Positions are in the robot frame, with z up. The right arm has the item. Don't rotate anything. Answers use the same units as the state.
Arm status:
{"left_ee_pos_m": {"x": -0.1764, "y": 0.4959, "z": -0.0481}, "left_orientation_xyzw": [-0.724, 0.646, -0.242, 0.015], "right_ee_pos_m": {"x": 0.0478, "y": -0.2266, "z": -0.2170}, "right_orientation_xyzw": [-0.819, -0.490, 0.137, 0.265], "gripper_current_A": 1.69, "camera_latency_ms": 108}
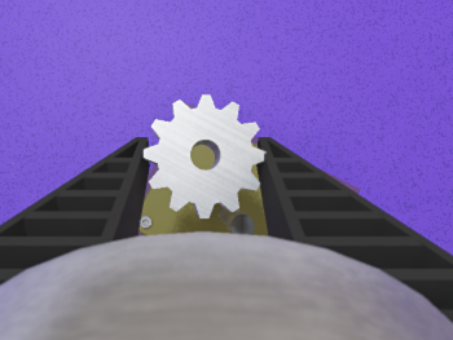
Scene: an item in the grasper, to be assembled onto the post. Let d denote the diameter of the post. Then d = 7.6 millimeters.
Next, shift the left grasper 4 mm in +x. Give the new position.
{"x": -0.1724, "y": 0.4959, "z": -0.0481}
